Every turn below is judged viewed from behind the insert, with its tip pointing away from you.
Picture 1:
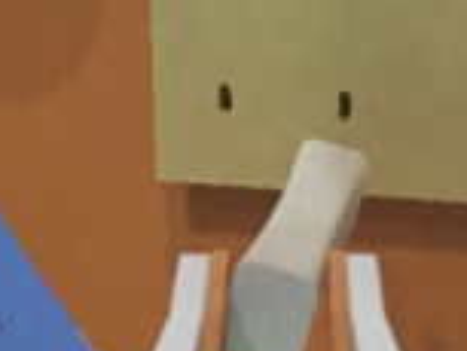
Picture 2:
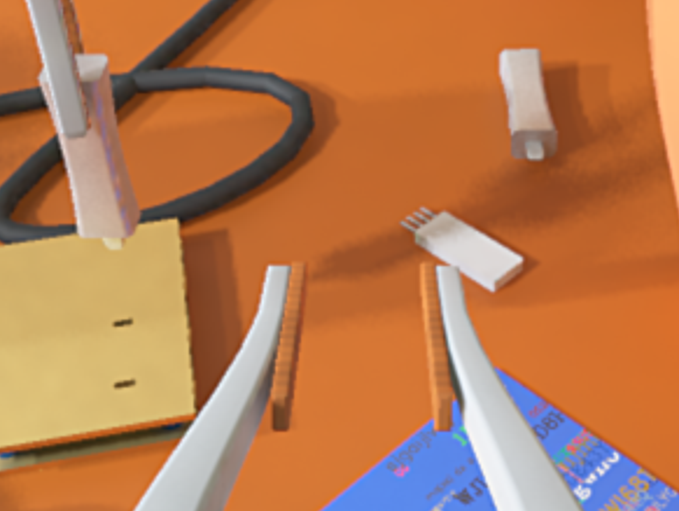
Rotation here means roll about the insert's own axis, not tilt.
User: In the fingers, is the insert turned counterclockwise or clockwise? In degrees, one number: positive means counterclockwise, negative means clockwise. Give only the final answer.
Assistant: -13.4

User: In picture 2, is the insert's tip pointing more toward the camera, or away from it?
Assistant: away
